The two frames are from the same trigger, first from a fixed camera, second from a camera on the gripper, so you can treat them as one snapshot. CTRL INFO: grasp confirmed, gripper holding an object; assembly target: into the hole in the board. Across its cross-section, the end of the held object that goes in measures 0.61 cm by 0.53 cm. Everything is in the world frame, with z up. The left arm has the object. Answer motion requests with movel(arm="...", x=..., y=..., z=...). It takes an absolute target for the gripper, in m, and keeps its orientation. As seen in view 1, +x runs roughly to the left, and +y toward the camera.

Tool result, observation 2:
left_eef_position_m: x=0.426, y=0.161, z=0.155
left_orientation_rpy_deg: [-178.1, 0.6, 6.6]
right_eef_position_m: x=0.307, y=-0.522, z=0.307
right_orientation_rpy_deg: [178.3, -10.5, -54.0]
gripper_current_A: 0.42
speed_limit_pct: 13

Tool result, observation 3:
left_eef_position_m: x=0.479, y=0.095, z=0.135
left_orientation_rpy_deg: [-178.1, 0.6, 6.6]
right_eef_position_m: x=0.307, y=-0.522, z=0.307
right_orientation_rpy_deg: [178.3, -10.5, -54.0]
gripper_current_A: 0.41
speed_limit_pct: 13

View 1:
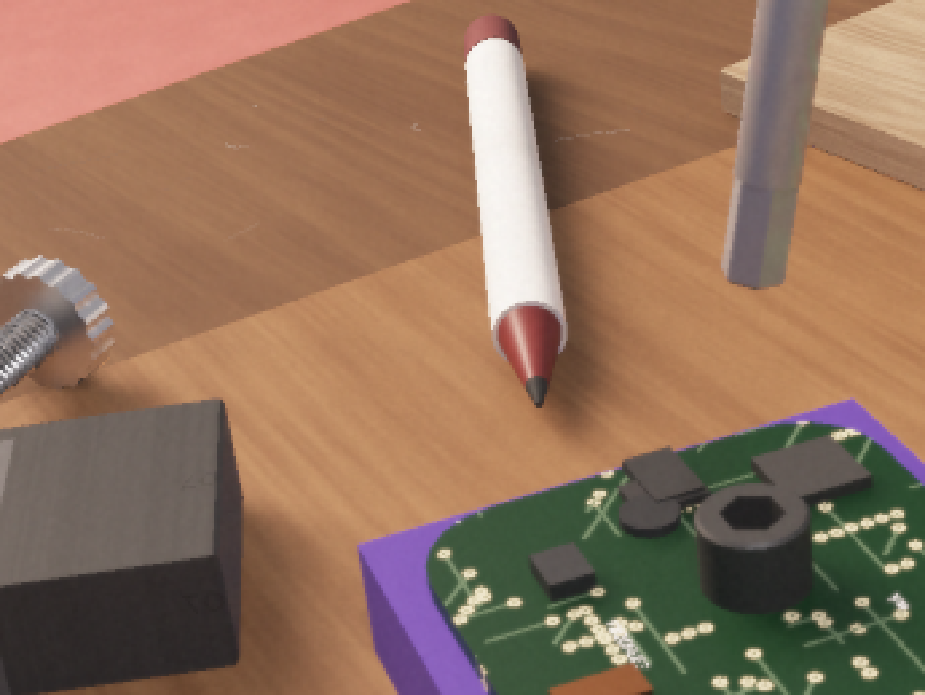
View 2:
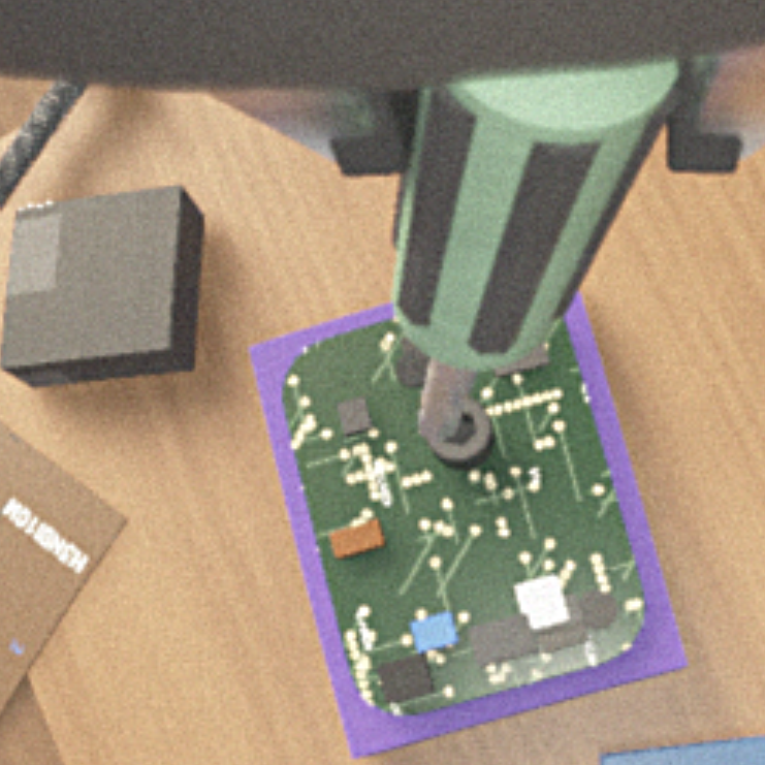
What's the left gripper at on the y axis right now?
0.095 m

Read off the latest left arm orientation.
[-178.1, 0.6, 6.6]

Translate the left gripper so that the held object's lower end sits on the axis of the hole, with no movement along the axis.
movel(arm="left", x=0.480, y=0.088, z=0.135)

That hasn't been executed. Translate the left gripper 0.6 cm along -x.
movel(arm="left", x=0.473, y=0.095, z=0.135)
